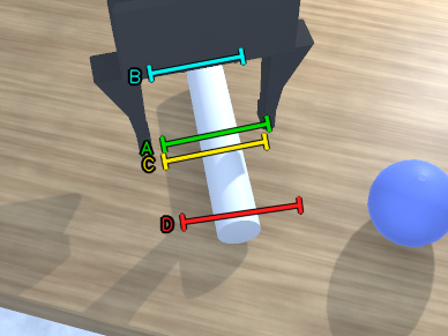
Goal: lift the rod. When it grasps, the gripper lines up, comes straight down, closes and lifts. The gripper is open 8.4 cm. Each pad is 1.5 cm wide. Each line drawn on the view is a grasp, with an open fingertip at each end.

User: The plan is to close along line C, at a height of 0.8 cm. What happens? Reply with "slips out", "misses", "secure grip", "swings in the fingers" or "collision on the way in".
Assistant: secure grip
